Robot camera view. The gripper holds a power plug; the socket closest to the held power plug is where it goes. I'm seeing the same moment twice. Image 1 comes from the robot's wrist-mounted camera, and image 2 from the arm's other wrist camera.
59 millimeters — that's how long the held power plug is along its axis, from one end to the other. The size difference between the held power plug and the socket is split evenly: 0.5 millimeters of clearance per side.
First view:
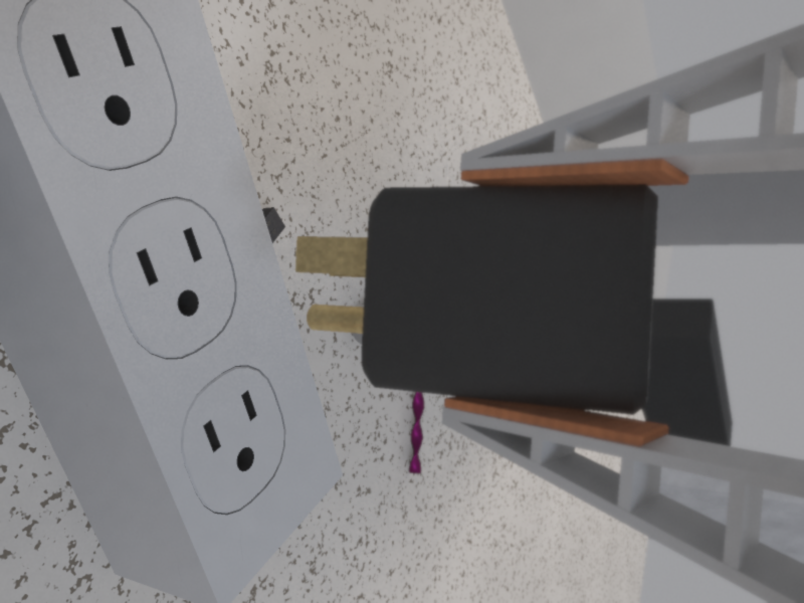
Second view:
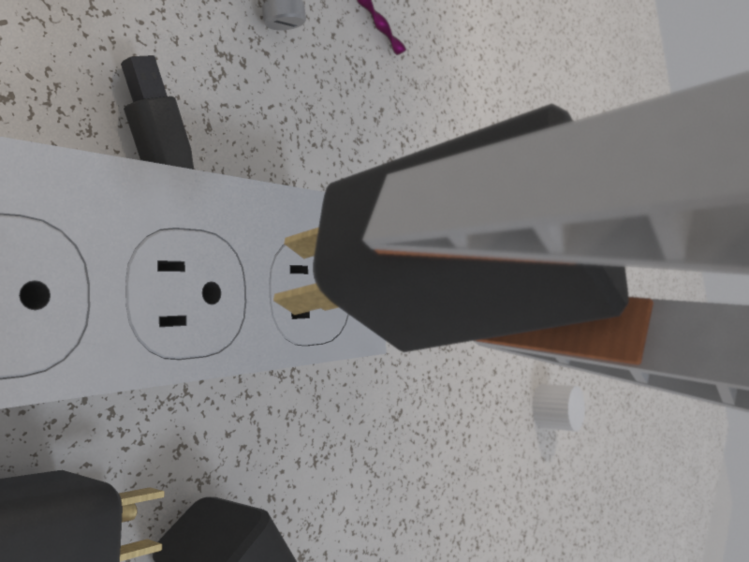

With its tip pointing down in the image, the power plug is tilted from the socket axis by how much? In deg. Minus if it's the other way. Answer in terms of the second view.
8
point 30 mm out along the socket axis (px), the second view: [277, 286]

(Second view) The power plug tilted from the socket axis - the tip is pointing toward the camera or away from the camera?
toward

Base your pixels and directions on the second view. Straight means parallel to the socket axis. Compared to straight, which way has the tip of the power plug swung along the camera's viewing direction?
Toward the camera

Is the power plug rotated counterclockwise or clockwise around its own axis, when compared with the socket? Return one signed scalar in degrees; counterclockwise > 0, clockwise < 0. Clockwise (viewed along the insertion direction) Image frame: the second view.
-26
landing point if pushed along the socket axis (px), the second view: [196, 295]
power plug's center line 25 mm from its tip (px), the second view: [410, 260]
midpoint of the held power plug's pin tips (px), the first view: [313, 285]
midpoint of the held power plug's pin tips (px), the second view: [304, 287]
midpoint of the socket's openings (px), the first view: [179, 278]
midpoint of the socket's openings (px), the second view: [191, 293]
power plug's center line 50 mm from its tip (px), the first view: [594, 298]
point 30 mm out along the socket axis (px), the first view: [286, 276]

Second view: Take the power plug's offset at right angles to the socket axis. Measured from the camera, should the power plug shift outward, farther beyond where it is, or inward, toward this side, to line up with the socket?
Inward

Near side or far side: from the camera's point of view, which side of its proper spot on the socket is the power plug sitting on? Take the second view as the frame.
Far side
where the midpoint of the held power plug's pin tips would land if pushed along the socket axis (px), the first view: [179, 285]
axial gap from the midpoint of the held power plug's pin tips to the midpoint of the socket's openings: 36.3 mm
